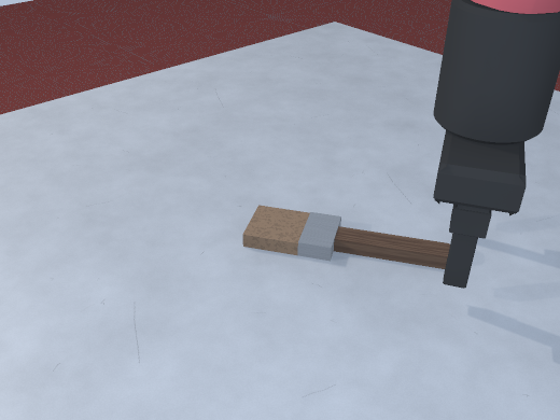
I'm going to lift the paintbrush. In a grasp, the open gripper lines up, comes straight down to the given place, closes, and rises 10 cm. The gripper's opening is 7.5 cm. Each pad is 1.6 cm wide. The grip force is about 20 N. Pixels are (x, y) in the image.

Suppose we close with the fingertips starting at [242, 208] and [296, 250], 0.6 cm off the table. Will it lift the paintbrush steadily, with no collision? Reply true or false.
false
